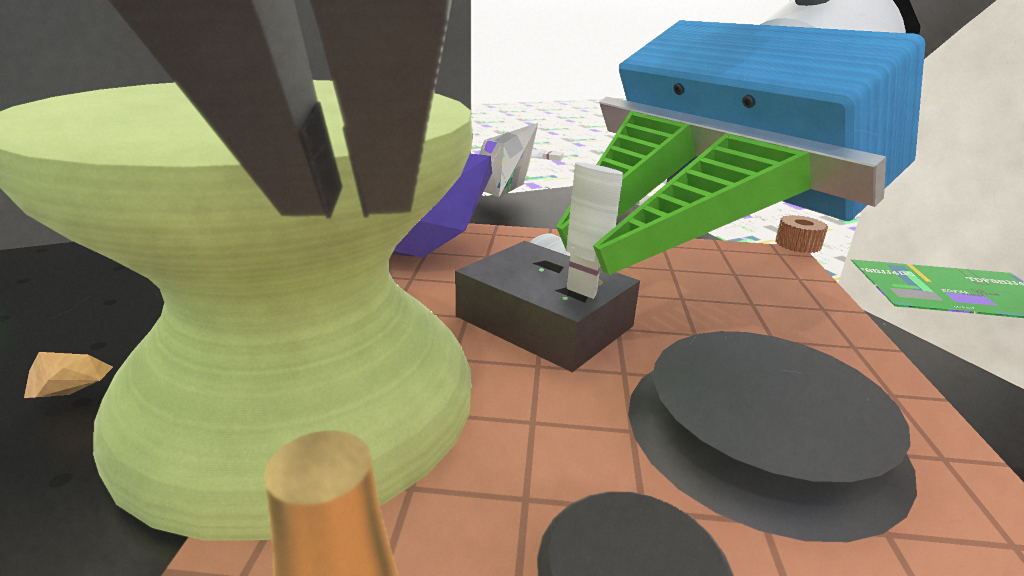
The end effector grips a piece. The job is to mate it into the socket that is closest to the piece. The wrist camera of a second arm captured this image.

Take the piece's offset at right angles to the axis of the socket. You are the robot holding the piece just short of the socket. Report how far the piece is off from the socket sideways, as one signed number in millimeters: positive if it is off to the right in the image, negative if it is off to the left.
+3.7 mm
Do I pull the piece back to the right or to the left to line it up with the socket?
left
